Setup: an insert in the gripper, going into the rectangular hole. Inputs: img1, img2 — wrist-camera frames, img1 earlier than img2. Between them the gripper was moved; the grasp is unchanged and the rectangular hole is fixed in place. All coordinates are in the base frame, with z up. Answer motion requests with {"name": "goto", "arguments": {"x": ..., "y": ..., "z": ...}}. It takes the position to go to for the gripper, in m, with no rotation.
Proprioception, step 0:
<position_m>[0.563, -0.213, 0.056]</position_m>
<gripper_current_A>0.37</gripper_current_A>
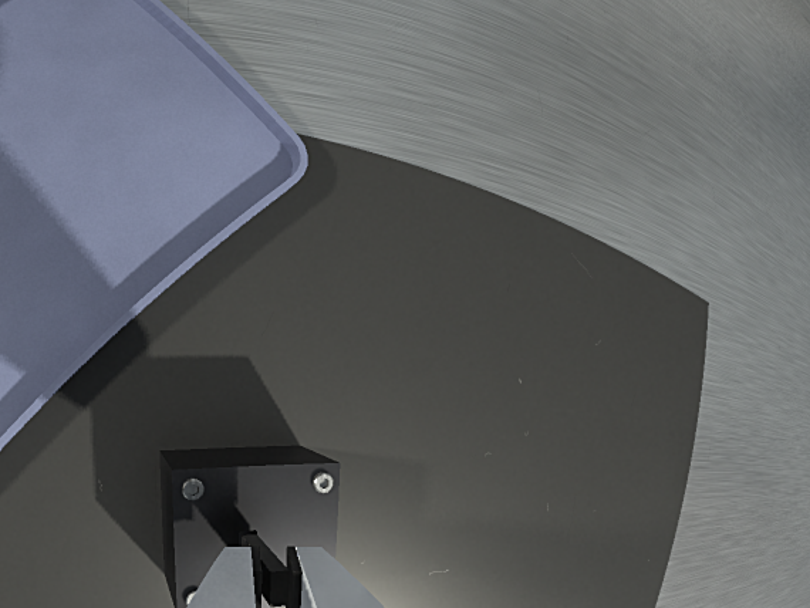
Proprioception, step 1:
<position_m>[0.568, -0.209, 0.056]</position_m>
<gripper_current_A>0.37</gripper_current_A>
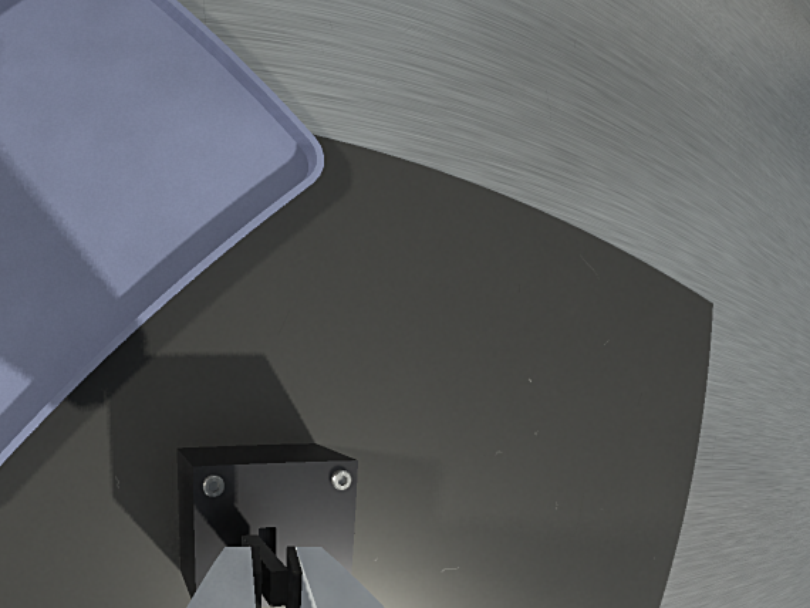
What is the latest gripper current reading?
0.37 A
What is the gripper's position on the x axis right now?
0.568
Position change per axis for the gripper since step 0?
[0.005, 0.004, 0.000]
